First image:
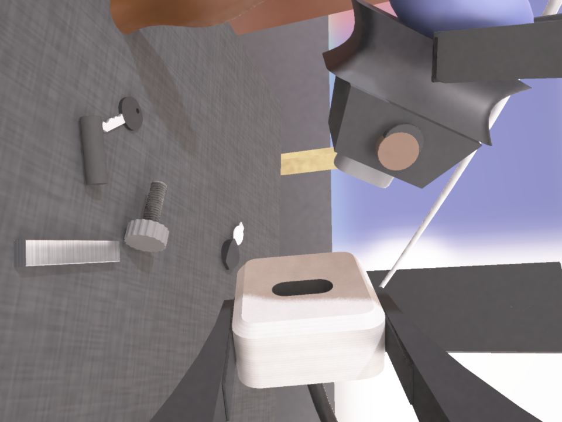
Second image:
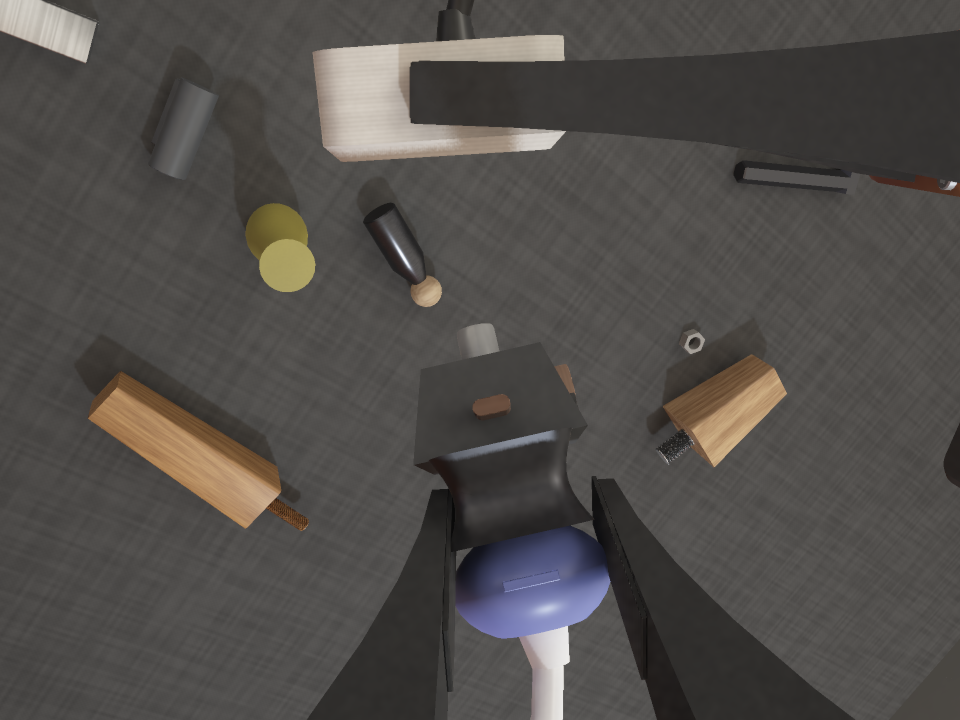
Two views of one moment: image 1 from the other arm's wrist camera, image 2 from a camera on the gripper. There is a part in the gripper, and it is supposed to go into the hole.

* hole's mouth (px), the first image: [302, 287]
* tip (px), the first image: [360, 174]
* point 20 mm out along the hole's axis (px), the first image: [297, 213]
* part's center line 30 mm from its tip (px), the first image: [431, 50]
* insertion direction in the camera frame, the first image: [0.07, 0.93, 0.35]
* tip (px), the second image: [476, 334]
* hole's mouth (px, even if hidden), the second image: [462, 150]
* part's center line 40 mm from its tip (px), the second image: [532, 583]
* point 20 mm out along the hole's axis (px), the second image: [470, 267]
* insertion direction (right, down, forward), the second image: [-0.06, -0.96, -0.29]
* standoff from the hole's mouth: 28 mm
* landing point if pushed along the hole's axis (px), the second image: [464, 154]
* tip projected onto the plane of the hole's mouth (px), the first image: [362, 283]

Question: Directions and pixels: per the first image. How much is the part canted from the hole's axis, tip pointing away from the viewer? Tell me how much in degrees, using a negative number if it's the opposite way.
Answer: 7

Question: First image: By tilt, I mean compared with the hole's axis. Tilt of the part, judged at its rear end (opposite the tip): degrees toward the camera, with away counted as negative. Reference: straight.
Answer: 7°

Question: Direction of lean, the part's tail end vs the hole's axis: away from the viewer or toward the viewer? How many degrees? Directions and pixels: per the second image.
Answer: toward, 28°

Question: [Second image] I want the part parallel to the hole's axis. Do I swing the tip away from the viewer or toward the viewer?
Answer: toward
